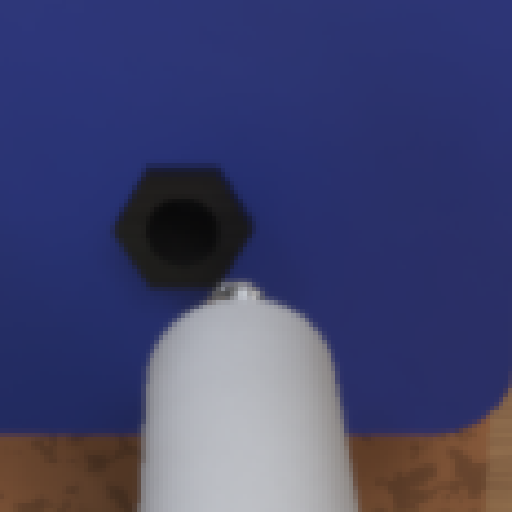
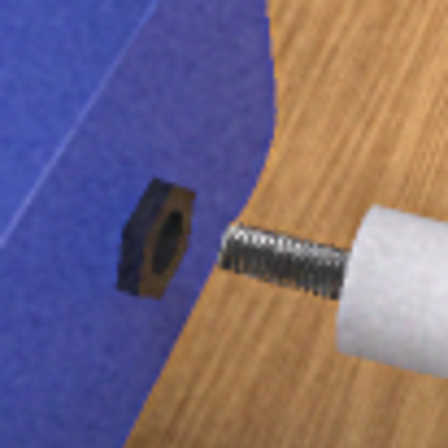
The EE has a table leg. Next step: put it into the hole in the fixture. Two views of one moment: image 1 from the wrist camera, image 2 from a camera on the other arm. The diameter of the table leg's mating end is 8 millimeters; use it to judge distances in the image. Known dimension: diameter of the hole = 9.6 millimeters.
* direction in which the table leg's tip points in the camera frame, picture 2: [-0.96, -0.19, 0.21]
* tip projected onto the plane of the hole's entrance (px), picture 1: (238, 292)
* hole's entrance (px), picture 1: (182, 232)
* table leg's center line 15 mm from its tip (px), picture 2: (323, 269)
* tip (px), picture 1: (236, 308)

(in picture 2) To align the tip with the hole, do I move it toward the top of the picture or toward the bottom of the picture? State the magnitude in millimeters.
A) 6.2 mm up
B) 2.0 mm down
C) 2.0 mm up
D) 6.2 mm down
B

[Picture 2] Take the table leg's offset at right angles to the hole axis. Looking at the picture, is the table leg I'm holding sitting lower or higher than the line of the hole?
higher
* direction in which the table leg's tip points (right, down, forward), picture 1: [-0.05, -0.32, 0.95]
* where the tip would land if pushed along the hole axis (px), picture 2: (196, 236)
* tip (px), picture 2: (226, 245)

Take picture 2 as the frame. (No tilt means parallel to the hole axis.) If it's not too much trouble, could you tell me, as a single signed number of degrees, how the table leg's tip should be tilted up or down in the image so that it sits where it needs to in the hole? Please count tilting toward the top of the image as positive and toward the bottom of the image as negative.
+2.9°

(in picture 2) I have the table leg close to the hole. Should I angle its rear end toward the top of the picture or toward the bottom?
Bottom

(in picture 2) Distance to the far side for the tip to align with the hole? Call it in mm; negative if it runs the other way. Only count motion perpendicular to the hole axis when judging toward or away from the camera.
-10.9

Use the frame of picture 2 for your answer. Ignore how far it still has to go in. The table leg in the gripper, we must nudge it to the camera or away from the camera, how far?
To the camera, 10.9 mm.
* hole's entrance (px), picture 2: (168, 242)
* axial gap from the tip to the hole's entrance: 4.9 mm
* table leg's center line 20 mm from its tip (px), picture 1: (241, 382)
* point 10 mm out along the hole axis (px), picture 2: (233, 262)

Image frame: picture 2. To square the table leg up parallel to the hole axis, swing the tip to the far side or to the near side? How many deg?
1.3° to the far side
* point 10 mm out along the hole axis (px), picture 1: (176, 262)

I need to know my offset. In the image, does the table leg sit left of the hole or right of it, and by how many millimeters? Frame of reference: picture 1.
Right of it, 8.2 mm
